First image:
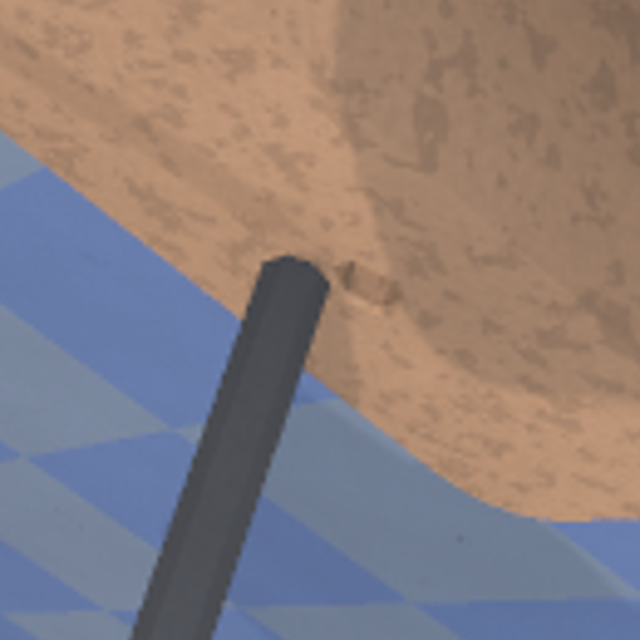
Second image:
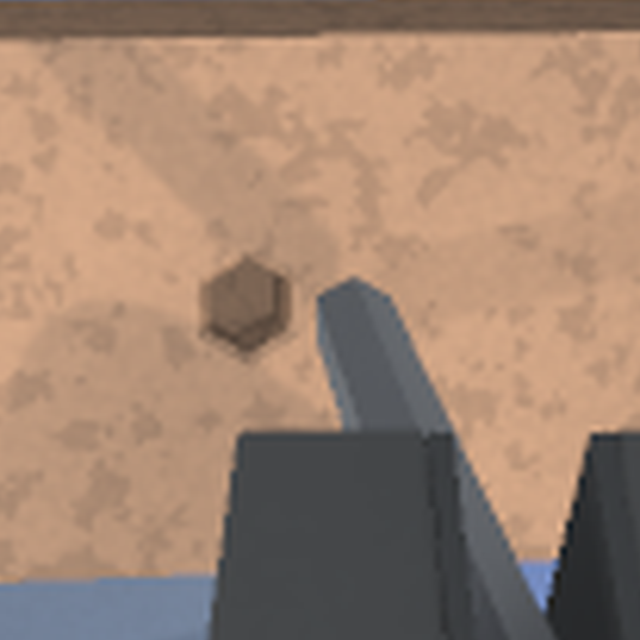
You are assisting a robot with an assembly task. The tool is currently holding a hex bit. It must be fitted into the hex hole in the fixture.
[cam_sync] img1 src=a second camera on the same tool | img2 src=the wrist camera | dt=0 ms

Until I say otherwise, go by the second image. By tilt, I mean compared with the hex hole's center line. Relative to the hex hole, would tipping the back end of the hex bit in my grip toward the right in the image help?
Yes
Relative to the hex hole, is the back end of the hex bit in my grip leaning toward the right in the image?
No
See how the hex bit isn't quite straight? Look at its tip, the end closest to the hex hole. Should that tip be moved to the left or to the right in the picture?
Left
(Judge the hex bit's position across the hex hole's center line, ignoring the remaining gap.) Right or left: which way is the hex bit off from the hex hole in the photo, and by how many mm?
Right, 5.1 mm
